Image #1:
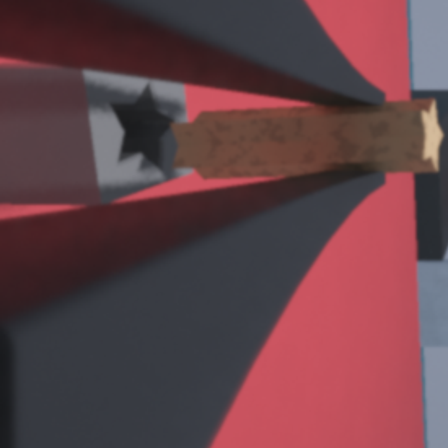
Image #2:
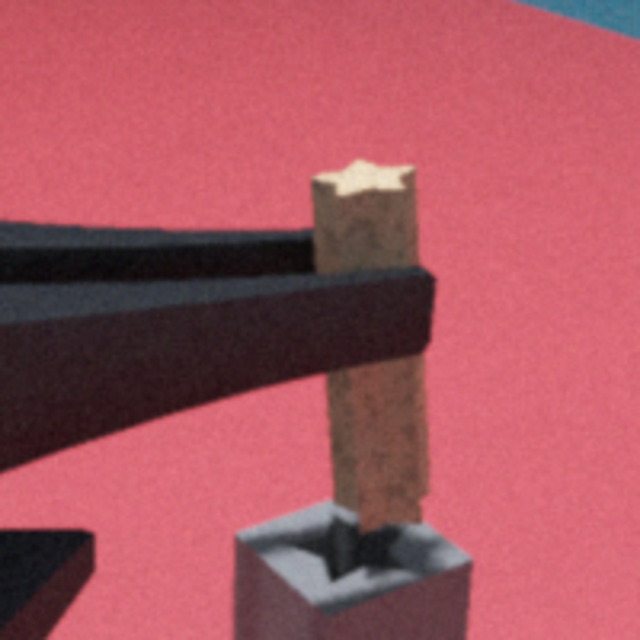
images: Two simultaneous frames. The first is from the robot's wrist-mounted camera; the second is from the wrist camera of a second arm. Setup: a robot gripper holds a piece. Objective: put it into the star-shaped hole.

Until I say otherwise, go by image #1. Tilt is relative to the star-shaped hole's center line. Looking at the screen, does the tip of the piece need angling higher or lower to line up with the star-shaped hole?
Higher
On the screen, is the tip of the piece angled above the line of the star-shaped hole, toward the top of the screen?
No
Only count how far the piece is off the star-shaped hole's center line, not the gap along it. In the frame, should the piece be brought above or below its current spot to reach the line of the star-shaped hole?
Above
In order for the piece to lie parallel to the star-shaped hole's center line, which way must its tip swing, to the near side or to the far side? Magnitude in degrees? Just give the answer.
Near side, 5.1 deg
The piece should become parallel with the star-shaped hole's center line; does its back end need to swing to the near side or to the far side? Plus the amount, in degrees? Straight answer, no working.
Far side, 5.1 deg
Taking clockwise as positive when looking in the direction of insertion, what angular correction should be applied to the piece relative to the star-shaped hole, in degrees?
-9.8°
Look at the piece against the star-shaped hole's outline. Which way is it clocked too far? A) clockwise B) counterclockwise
A
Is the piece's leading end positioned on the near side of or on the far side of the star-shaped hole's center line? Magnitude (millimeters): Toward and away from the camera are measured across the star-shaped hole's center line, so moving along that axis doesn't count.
Far side, 4 mm
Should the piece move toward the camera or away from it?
toward
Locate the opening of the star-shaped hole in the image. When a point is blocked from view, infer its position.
(145, 127)
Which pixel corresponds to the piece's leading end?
(194, 145)
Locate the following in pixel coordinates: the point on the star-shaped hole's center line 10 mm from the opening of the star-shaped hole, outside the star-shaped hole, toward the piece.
(182, 127)
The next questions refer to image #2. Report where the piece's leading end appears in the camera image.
(385, 506)
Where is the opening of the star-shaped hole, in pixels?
(353, 545)
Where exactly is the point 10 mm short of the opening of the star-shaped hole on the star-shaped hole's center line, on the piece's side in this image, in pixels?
(355, 500)
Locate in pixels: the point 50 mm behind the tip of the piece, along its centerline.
(370, 263)
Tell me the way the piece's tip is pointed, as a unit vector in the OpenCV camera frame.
[0.04, 0.94, 0.35]
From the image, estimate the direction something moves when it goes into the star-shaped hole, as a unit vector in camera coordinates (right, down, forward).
[-0.07, 0.94, 0.35]
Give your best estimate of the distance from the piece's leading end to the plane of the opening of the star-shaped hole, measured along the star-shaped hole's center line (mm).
10 mm
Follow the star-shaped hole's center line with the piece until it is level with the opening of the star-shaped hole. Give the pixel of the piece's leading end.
(382, 553)
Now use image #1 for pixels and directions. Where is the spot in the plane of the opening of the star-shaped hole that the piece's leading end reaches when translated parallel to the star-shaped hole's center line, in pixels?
(156, 145)
